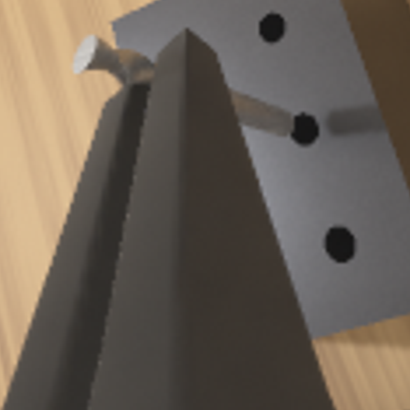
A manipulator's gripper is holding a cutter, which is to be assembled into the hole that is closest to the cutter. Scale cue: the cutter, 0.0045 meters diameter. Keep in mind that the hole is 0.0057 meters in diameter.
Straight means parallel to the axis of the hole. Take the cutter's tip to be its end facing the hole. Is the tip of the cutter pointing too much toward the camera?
No
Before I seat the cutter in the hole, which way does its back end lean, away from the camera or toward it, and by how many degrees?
Toward the camera, by 9 degrees.
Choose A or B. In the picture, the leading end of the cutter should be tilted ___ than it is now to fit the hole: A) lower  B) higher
B
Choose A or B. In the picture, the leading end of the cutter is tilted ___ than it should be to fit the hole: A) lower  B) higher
A
